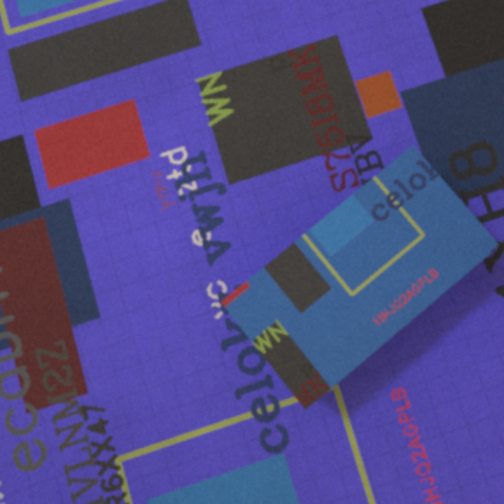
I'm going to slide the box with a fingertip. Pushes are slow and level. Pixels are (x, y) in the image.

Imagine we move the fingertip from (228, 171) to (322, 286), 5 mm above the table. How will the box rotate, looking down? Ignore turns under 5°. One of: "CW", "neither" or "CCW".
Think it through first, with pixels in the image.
In the image, it goes mostly down.
The center of mass is at (362, 274).
The push's line passes left of the center of mass.
Pushing down, left of the center of mass, turns it counterclockwise.
Answer: CCW
